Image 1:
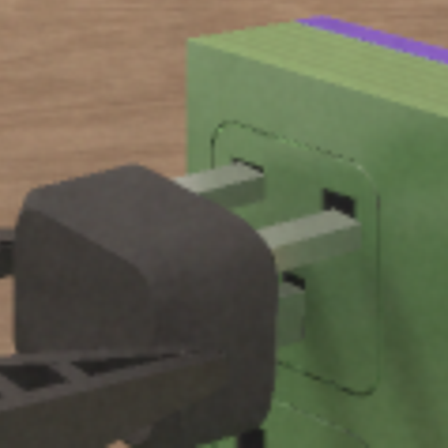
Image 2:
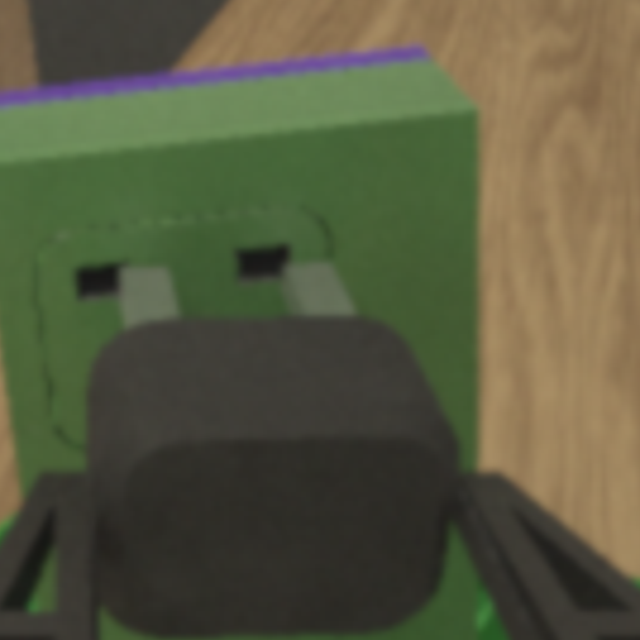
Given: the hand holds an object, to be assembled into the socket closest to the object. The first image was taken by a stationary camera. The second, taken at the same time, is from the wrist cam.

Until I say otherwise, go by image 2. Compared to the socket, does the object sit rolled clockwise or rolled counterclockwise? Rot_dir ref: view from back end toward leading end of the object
Clockwise
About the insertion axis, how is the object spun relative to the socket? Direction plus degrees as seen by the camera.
CW 6°
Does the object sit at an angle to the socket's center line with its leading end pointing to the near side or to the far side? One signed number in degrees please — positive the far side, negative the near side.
-3
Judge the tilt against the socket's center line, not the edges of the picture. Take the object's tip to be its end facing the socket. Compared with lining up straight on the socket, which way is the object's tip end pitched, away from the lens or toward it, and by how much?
Toward the lens, 3°
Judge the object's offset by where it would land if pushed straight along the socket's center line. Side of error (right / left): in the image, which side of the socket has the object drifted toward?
Right
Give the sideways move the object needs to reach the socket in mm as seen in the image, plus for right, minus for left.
-4.2 mm
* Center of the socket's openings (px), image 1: [293, 256]
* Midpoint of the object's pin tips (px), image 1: [299, 263]
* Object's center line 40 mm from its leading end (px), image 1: [84, 323]
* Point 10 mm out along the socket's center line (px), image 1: [240, 267]
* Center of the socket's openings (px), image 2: [188, 333]
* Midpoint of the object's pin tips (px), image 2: [221, 337]
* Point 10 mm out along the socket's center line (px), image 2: [197, 372]
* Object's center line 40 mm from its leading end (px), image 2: [279, 538]
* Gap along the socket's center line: 2.2 mm
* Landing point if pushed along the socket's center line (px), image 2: [218, 329]
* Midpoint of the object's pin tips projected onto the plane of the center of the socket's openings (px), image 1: [310, 261]
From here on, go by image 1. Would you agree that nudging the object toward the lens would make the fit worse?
Yes
